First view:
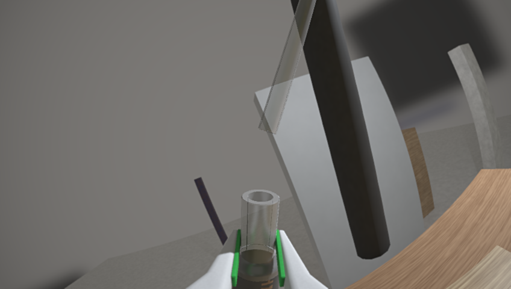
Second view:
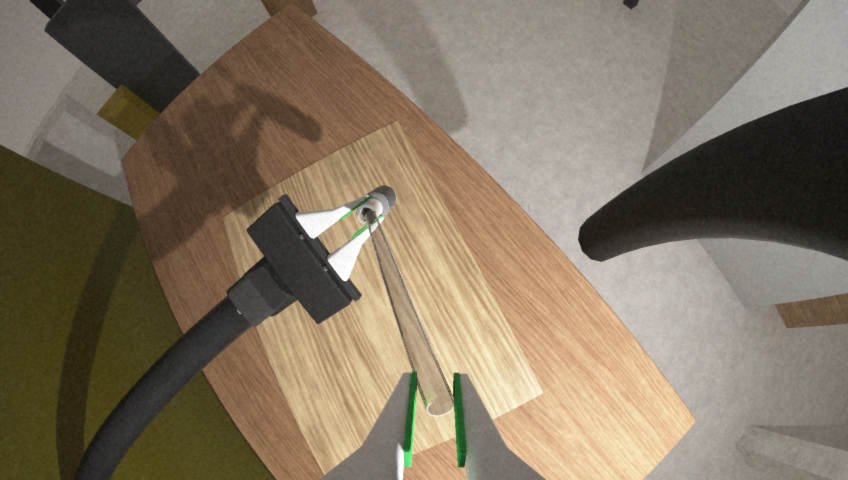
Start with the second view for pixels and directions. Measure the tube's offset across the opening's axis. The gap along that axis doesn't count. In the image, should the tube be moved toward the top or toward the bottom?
Bottom

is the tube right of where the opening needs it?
yes

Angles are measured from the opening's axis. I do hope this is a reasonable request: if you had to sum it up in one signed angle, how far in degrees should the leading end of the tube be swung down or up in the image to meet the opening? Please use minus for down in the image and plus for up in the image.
-7.8°

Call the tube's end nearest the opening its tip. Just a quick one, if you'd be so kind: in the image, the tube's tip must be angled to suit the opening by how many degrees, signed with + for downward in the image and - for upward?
+7.8°

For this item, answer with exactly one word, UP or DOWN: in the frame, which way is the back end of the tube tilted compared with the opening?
DOWN

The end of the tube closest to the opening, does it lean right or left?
It leans left.

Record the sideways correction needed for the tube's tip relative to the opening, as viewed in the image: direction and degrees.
Right, 15.9°
